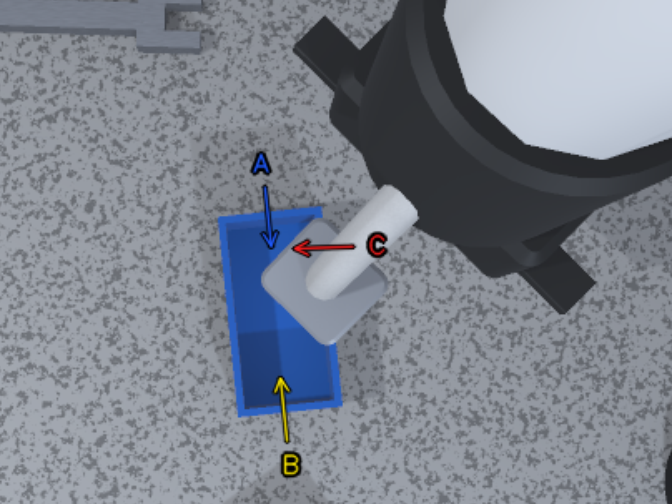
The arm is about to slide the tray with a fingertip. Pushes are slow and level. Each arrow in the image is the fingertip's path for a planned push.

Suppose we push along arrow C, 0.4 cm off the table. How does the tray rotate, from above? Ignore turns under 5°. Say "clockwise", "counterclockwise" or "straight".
counterclockwise
